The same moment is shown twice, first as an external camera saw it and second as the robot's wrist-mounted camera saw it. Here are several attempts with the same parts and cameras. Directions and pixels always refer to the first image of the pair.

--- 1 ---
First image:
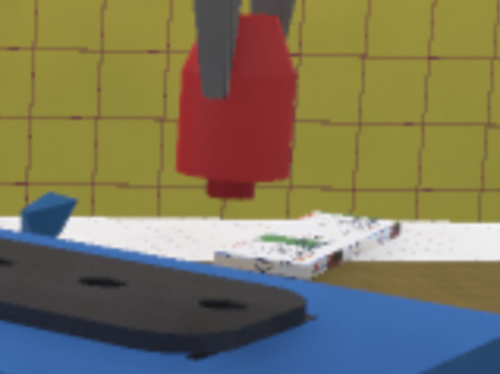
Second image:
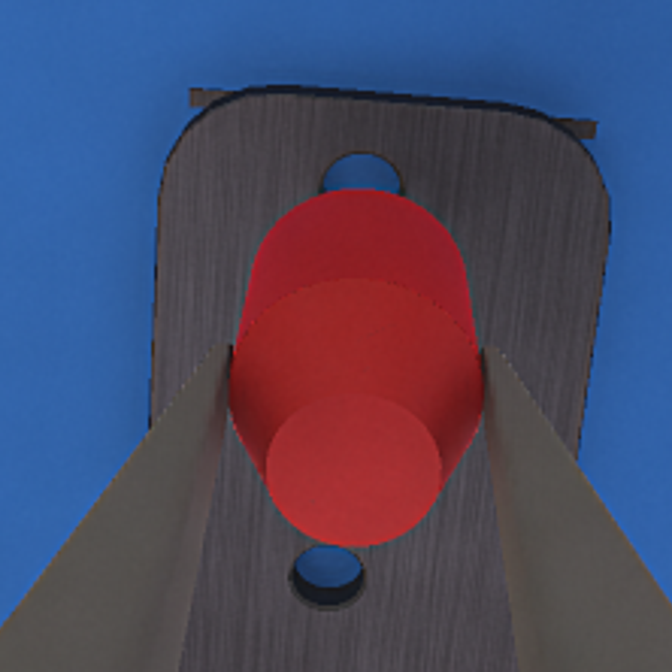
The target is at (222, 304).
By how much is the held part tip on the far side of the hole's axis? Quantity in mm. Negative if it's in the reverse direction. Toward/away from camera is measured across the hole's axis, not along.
0

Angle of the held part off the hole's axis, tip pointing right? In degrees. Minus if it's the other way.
0

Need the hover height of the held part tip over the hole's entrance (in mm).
28 mm

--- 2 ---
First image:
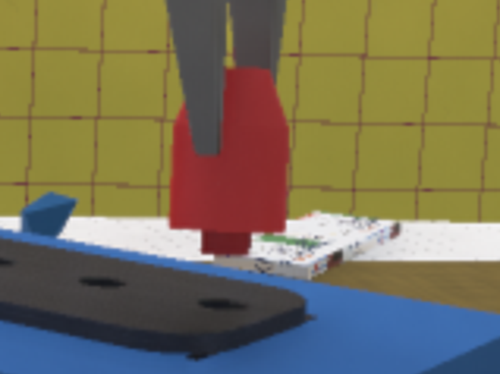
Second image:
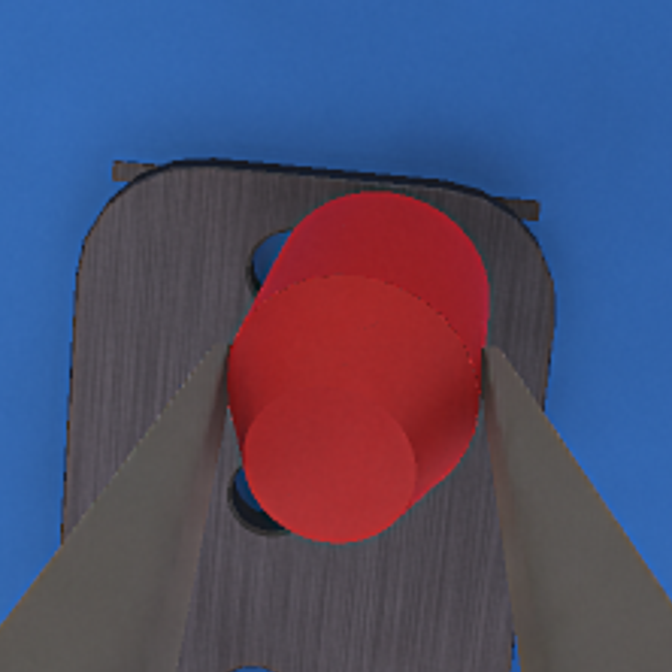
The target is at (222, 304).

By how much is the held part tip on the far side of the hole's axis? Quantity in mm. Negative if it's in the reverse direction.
-15

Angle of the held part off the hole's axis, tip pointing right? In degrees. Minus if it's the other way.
1

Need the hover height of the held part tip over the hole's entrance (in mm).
16 mm

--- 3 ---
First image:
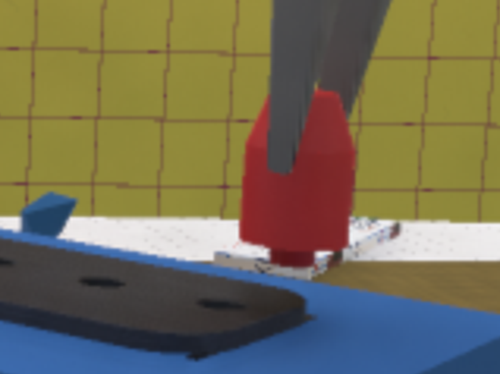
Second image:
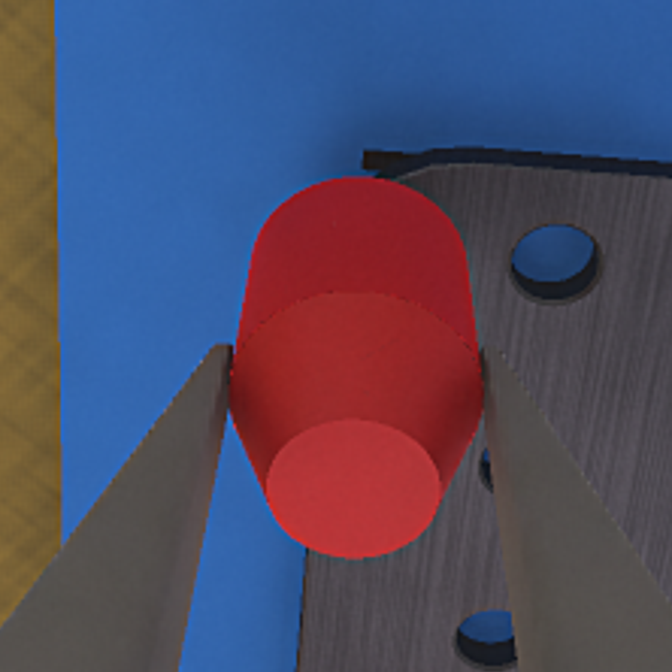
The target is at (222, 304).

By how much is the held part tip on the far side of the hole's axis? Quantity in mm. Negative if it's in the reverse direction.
23

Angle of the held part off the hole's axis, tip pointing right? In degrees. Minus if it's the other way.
0

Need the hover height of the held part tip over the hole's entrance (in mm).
8 mm

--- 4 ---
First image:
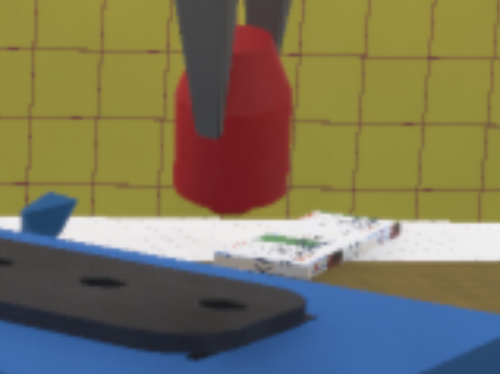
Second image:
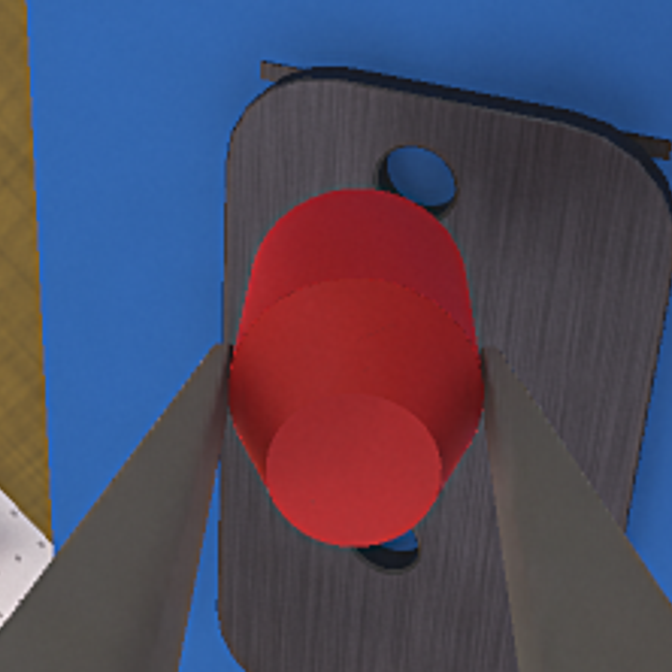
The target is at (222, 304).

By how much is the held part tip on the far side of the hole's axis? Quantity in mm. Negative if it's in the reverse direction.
0

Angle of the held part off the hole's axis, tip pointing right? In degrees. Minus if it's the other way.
2

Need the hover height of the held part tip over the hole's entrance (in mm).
26 mm

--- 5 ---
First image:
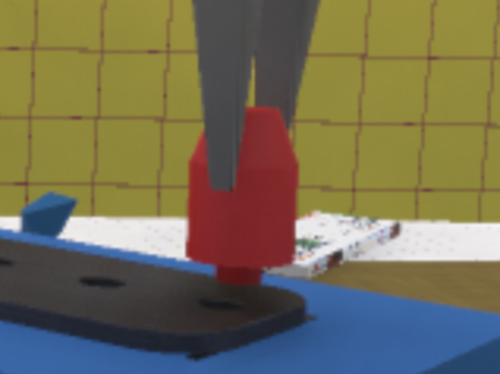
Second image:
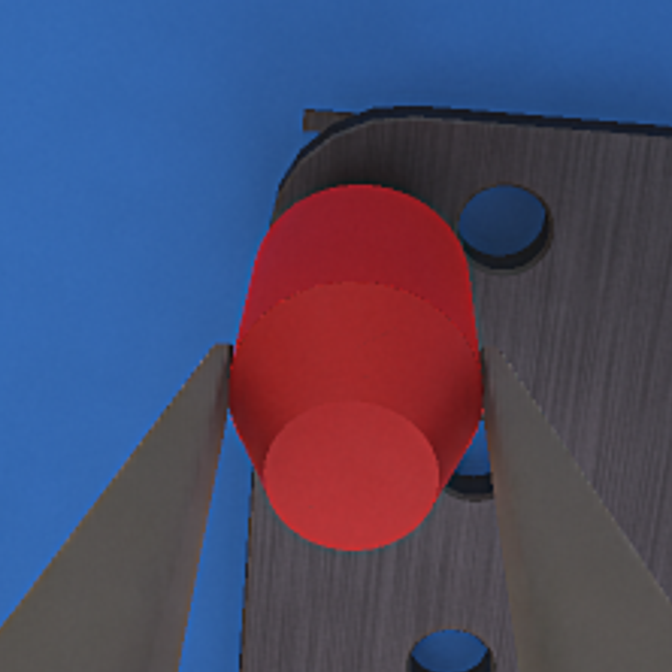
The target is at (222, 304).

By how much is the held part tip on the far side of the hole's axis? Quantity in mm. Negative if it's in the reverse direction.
19

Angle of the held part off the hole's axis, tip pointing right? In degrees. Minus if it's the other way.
2

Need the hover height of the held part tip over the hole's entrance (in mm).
3 mm
